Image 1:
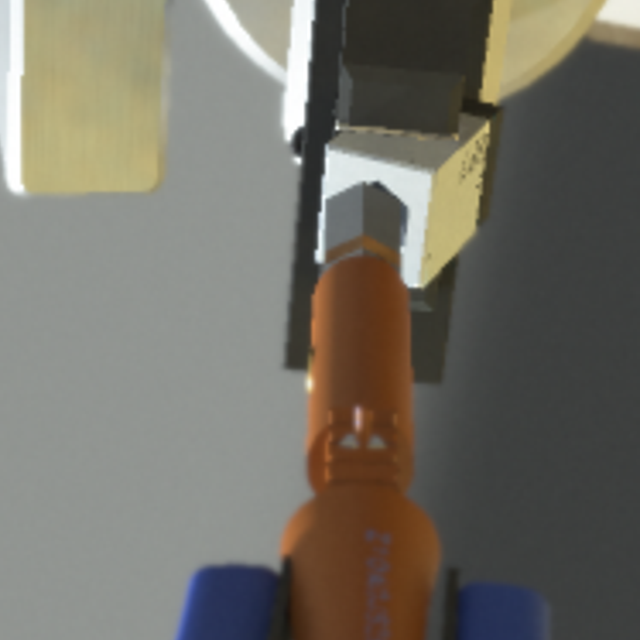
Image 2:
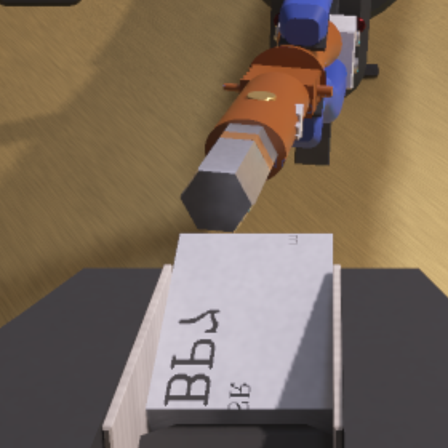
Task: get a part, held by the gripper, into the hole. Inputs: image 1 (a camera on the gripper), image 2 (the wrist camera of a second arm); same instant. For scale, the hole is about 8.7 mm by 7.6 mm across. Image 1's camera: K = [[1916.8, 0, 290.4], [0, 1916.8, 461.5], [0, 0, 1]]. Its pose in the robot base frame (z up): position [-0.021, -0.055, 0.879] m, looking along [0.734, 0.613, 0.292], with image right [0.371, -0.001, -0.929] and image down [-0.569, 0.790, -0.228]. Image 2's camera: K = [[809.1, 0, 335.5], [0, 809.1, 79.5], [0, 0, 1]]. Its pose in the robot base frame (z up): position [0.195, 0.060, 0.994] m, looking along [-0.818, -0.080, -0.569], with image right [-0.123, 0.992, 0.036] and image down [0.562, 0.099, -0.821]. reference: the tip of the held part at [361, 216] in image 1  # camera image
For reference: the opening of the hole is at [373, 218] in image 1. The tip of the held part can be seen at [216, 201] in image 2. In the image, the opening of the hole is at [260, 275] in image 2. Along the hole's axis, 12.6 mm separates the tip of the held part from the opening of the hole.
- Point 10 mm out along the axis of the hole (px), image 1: [336, 253]
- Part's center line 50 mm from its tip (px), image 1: [359, 541]
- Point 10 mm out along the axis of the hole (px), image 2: [267, 198]
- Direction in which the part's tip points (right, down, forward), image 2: [-0.09, 0.25, -0.96]
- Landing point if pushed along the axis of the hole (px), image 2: [201, 297]
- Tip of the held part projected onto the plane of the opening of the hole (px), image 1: [408, 173]
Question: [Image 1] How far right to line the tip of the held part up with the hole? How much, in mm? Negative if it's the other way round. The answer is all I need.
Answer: -4
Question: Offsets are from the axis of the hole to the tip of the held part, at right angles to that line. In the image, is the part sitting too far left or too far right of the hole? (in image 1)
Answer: Right
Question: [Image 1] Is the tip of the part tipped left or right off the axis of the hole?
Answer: Left
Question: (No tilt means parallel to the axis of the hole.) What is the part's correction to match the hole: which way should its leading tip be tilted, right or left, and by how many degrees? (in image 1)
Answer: Right, 22 degrees
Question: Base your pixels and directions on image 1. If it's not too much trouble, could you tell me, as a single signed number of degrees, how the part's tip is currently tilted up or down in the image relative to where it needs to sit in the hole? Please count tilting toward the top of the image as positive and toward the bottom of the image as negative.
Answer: +7°
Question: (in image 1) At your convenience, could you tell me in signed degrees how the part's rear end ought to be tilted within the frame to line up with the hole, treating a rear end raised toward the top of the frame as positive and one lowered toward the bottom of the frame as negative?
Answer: +7°
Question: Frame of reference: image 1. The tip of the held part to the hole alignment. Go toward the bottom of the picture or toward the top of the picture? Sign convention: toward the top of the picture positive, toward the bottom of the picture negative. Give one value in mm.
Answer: -6
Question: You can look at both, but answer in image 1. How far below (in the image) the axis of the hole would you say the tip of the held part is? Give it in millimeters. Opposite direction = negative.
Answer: -6
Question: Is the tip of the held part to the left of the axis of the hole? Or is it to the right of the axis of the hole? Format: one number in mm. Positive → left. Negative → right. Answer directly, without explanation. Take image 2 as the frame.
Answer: 5
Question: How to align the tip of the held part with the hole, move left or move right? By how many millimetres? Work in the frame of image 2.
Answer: Right, 5 mm
